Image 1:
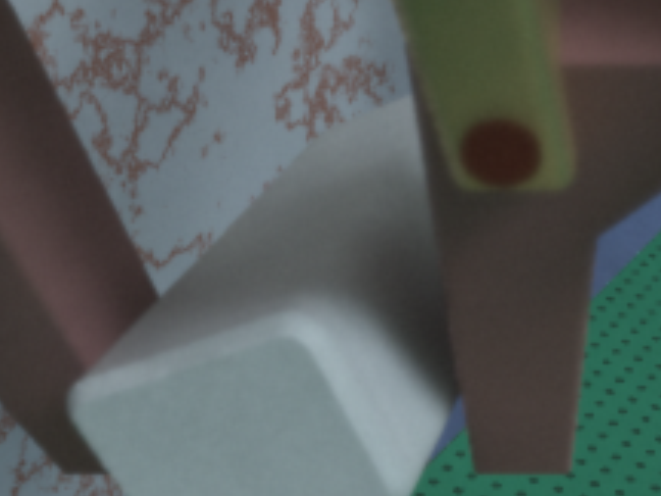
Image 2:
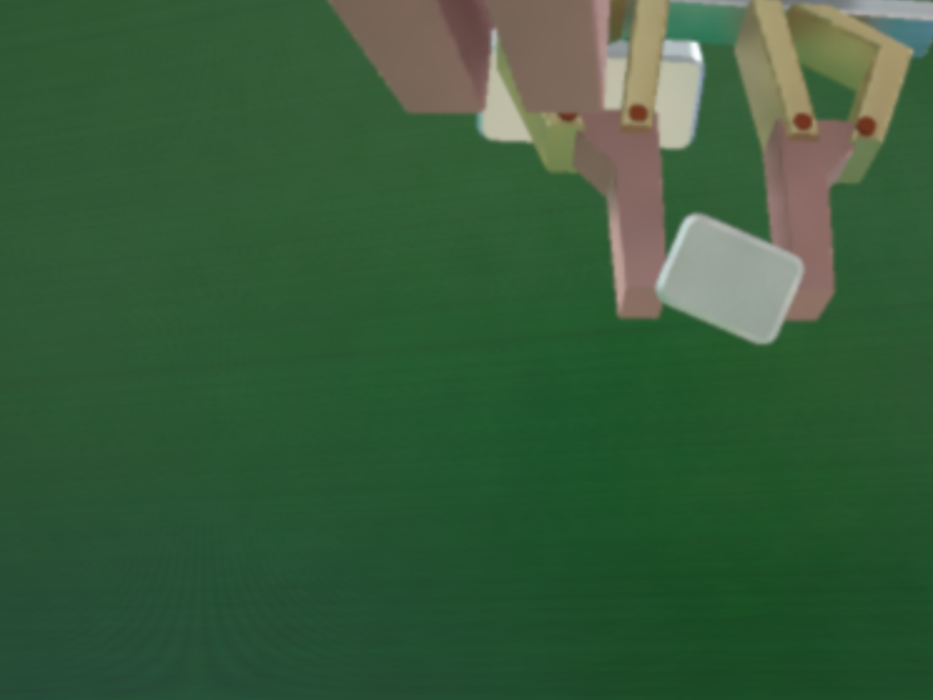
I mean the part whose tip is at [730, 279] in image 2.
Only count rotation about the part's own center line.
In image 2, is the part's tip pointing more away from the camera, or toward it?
Toward
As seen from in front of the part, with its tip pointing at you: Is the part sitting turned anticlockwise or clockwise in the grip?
Clockwise
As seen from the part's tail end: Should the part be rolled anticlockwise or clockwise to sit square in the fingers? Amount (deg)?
22° clockwise
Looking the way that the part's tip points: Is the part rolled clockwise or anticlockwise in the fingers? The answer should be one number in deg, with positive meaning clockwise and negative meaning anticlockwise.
-22
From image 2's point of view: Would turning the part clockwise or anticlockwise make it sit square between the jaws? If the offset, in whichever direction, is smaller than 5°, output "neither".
Anticlockwise
